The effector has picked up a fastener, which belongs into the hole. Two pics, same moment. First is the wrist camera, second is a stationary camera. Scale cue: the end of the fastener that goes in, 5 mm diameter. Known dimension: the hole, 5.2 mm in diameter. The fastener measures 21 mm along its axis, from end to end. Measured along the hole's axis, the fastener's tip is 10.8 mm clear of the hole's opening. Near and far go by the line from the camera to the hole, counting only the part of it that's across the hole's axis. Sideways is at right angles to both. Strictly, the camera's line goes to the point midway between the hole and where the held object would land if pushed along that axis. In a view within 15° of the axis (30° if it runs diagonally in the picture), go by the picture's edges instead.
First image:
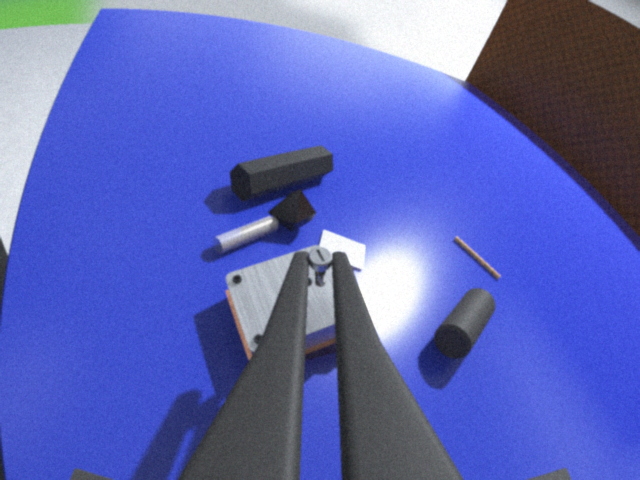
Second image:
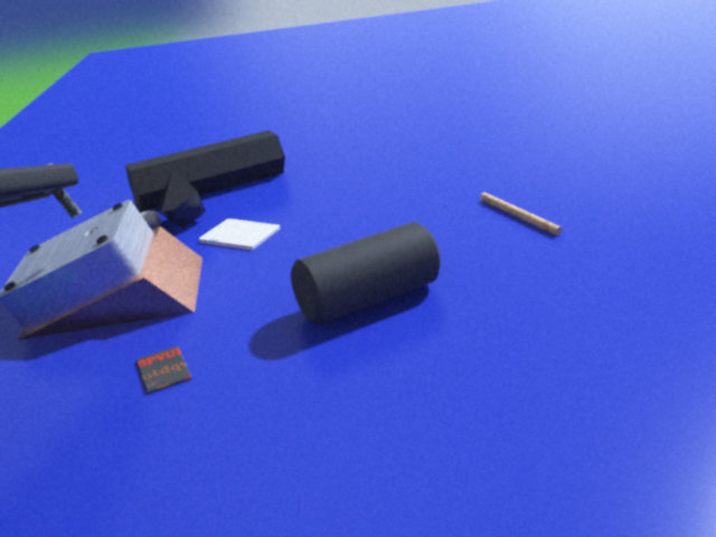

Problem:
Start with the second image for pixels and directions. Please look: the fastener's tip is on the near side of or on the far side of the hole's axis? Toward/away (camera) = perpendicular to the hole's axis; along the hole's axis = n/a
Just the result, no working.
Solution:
near side
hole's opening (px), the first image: (306, 281)
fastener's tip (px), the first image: (320, 282)
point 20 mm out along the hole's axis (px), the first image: (306, 257)
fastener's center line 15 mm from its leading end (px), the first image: (320, 264)
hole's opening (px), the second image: (91, 231)
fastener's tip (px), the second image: (76, 214)
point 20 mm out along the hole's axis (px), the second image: (61, 190)
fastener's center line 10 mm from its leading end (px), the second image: (60, 194)
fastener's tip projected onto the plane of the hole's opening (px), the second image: (93, 237)
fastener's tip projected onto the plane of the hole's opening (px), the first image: (319, 294)

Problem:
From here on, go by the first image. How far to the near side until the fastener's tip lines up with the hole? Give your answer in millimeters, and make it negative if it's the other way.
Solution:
-7

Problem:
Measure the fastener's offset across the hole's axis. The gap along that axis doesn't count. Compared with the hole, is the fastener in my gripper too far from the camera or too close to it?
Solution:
It's too close to the camera.
